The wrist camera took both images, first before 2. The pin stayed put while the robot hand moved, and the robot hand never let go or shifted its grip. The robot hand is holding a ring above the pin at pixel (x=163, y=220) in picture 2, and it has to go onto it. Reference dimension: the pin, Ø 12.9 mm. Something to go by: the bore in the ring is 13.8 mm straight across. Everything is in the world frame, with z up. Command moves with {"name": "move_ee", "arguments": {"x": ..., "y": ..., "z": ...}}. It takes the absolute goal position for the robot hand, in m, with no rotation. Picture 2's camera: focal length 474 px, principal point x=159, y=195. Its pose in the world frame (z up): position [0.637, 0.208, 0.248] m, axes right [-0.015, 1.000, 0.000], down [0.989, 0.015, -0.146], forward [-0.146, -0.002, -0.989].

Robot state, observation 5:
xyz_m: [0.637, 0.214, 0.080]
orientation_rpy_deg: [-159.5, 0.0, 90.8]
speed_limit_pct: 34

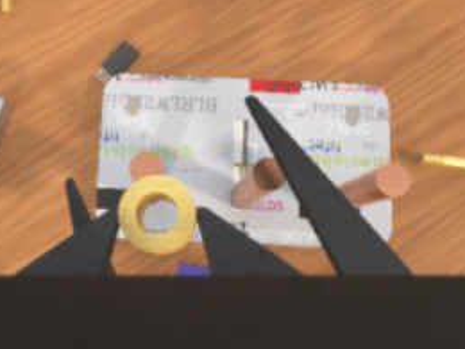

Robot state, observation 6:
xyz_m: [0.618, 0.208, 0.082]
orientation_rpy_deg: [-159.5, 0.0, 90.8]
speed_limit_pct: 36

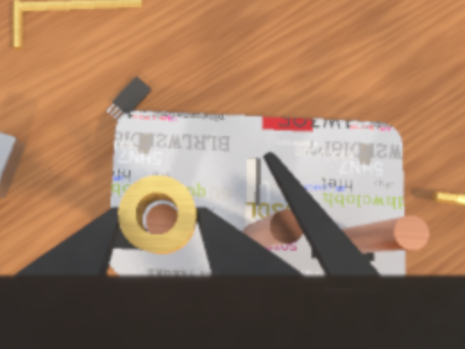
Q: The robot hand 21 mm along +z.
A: {"name": "move_ee", "arguments": {"x": 0.618, "y": 0.208, "z": 0.103}}
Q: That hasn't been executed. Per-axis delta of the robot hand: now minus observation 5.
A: [-0.019, -0.006, 0.002]
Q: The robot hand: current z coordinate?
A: 0.082 m
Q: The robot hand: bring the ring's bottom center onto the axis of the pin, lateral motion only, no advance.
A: {"name": "move_ee", "arguments": {"x": 0.618, "y": 0.208, "z": 0.082}}
